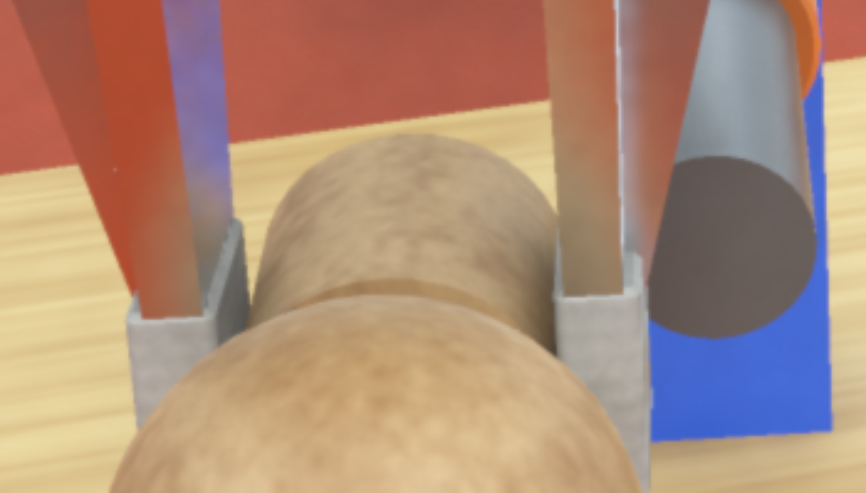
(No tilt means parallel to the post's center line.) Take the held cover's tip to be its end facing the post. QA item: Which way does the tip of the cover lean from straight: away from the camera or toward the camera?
The tip leans 3° toward the camera.
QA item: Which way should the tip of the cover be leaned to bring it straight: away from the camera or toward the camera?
The tip should be leaned 3° away from the camera.
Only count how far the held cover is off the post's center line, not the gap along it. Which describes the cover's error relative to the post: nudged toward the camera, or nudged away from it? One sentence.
It's nudged toward the camera.
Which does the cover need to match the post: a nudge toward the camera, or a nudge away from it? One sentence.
It needs a nudge away from the camera.
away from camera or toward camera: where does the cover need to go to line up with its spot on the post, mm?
away from camera, 0.9 mm
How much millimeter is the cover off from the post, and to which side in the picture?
20.7 mm to the left
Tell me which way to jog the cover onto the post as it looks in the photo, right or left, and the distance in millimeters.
Right, 20.7 millimeters
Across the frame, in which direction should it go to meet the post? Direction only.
right
